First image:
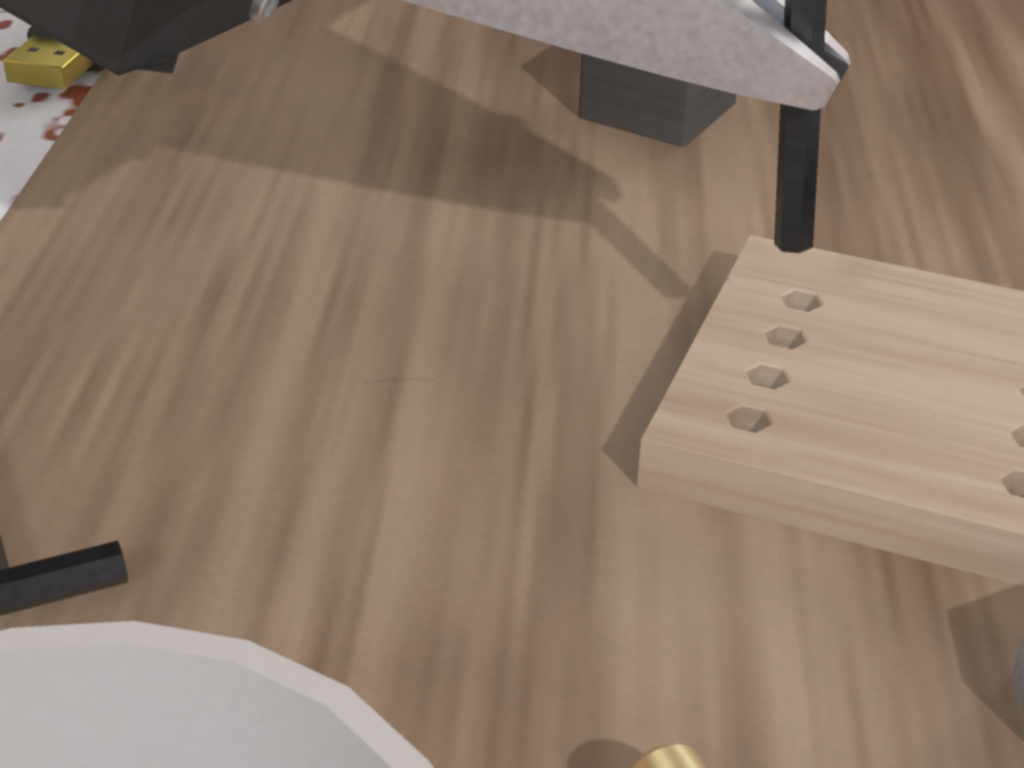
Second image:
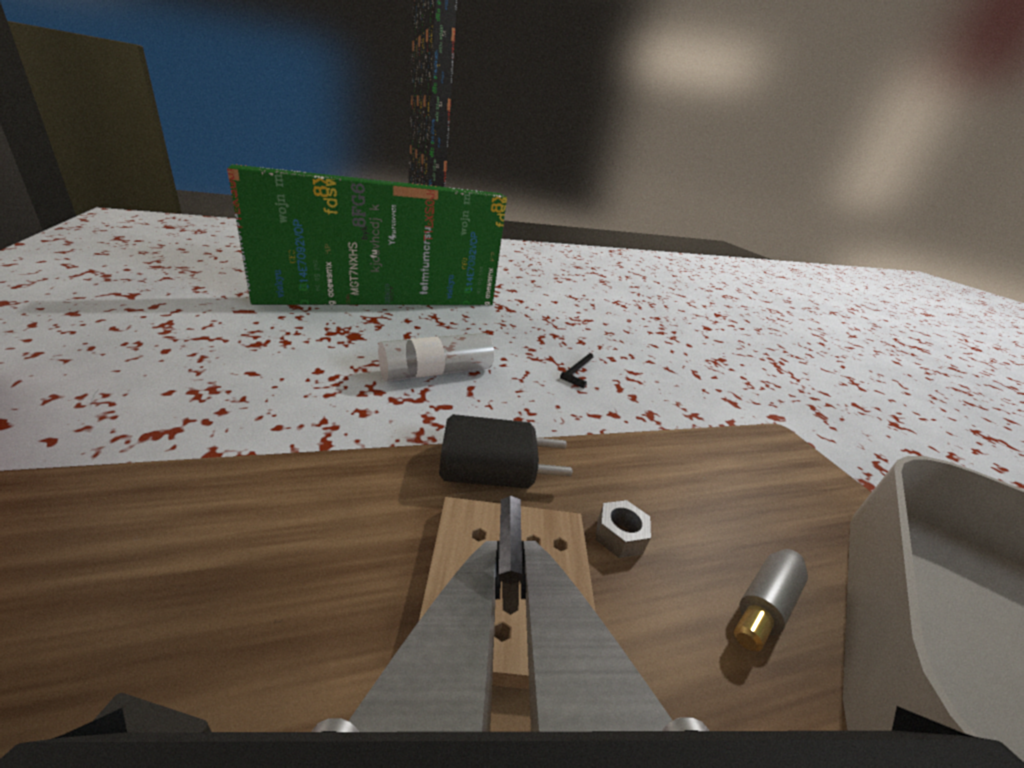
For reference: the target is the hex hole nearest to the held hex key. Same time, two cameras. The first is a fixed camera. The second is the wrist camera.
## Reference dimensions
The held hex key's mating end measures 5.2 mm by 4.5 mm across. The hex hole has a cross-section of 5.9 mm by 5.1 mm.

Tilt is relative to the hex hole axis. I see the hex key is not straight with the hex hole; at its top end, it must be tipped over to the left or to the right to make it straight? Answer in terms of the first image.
It must be tipped to the right.
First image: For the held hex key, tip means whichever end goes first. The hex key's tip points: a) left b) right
b
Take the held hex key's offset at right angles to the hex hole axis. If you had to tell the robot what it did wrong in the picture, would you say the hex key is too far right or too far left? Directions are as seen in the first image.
I'd say it's too far left.
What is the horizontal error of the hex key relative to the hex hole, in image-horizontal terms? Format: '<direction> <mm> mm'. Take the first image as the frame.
left 1 mm
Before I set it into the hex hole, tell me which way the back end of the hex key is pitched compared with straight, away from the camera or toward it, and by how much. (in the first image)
Away from the camera by 9°
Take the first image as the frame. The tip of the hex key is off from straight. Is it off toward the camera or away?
toward
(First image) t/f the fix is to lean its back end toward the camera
true
